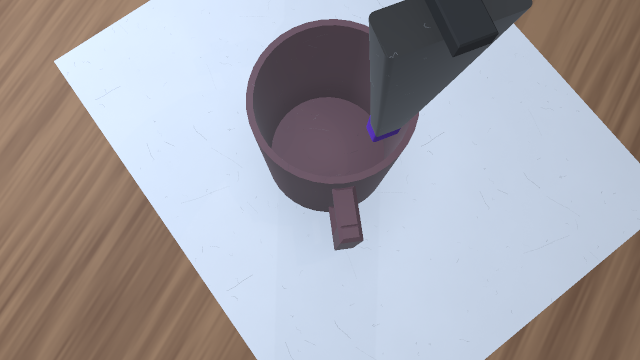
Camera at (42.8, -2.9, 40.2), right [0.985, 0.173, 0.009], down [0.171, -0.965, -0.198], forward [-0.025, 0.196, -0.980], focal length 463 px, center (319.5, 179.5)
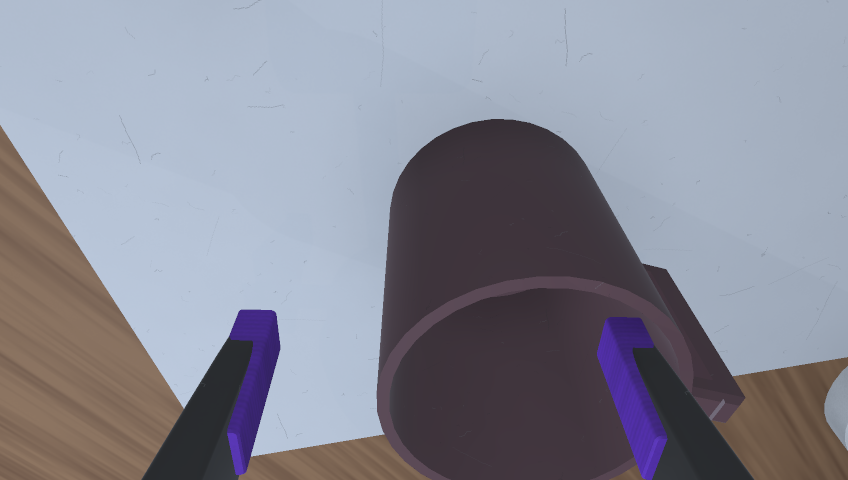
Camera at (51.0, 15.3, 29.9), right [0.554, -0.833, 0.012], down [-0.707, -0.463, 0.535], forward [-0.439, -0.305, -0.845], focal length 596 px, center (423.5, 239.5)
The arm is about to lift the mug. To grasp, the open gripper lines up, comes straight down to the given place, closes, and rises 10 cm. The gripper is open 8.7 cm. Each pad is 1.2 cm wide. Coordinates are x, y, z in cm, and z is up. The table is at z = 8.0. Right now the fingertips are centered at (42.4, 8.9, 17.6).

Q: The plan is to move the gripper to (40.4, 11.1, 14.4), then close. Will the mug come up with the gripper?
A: Yes

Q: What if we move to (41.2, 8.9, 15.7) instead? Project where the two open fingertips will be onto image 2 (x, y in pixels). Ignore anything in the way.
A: (273, 312) and (557, 318)

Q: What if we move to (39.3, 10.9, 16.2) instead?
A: (182, 334) and (471, 340)

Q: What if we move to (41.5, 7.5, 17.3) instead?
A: (311, 362) and (612, 368)

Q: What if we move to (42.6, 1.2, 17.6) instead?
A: (508, 430) and (787, 434)

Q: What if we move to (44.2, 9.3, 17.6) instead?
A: (293, 276) and (634, 284)

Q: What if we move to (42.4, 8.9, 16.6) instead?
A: (285, 306) and (591, 312)

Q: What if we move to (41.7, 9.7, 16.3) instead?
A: (250, 304) and (551, 310)

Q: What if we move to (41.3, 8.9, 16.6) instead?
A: (269, 330) and (566, 336)
